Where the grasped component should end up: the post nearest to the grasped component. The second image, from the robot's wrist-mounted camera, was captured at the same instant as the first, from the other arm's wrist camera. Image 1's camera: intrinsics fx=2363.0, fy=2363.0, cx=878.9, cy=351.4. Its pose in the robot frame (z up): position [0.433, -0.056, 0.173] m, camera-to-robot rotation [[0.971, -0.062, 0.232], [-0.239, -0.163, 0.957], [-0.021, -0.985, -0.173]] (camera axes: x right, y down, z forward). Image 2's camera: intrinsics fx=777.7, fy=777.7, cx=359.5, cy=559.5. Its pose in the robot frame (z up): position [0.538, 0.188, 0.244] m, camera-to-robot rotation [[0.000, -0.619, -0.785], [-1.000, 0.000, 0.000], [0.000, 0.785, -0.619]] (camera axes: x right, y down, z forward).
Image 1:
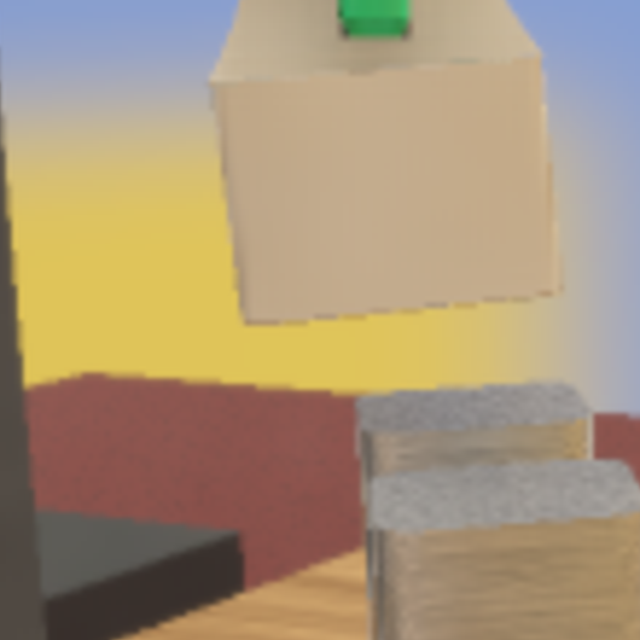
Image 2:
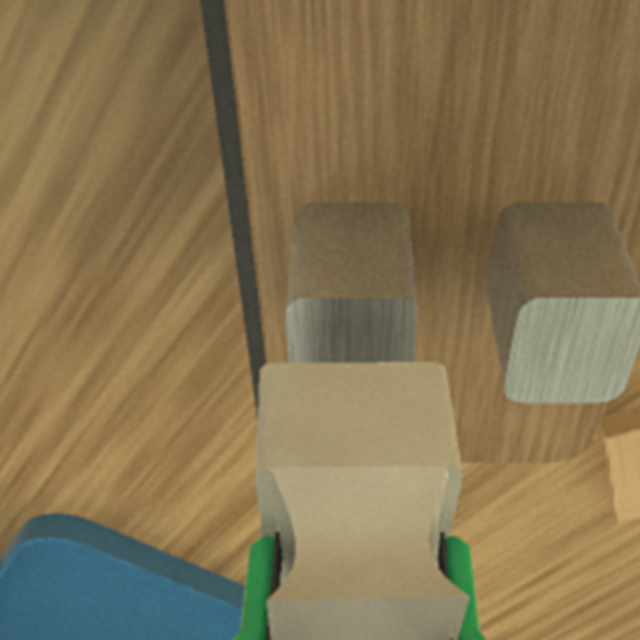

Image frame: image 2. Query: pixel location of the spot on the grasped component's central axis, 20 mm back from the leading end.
(355, 515)
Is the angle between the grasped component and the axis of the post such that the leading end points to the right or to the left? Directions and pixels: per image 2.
left
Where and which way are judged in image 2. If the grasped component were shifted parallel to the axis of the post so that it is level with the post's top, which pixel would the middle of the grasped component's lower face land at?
(351, 380)
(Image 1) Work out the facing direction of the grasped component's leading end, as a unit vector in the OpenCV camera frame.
[0.06, 0.97, 0.23]
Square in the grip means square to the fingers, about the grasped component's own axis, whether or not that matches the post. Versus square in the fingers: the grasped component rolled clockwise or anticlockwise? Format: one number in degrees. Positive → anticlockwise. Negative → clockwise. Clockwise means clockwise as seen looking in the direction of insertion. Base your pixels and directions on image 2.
-2.2
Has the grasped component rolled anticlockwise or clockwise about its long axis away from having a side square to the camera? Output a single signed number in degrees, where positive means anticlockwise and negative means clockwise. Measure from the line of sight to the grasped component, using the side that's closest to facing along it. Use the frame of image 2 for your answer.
-3.9
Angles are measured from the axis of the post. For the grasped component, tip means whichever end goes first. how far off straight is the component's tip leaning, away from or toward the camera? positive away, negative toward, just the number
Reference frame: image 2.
-3.1°
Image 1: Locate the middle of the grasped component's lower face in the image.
(402, 282)
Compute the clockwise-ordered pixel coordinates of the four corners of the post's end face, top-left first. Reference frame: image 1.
(354, 393), (570, 379), (597, 419), (361, 436)
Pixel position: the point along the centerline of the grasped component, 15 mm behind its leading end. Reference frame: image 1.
(386, 138)
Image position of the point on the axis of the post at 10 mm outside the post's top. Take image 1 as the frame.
(466, 312)
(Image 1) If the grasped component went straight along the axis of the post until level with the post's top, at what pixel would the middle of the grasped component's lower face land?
(410, 410)
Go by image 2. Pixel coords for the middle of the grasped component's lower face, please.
(351, 428)
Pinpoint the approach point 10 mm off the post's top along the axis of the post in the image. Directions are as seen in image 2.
(351, 388)
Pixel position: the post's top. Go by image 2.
(351, 353)
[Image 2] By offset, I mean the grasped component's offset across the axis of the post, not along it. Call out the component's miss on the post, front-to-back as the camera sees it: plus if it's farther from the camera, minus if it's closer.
+6.4 mm
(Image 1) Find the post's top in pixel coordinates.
(471, 406)
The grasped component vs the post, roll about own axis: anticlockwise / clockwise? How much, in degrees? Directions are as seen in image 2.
2.1° clockwise
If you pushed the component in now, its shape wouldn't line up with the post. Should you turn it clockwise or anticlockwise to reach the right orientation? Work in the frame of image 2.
Turn it anticlockwise.
